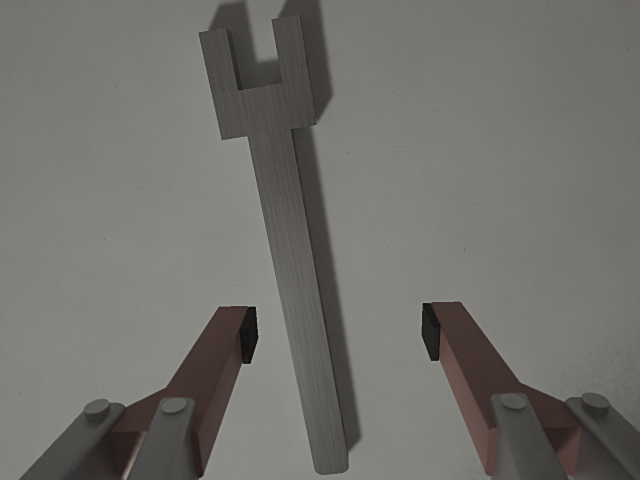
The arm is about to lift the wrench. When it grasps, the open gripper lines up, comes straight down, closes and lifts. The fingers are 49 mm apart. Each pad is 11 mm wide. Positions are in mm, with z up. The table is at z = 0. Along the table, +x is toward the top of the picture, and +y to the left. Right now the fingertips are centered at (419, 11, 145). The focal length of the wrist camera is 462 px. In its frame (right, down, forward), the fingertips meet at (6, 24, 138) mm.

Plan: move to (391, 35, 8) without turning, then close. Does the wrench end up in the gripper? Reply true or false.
true

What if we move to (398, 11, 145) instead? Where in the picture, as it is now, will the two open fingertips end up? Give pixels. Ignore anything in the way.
(260, 384) and (417, 382)

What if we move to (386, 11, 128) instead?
(268, 384) and (406, 382)

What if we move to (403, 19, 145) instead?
(232, 368) and (390, 365)

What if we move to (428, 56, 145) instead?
(104, 295) and (268, 292)

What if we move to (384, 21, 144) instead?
(230, 417) and (381, 415)

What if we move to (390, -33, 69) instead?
(376, 303) and (481, 301)
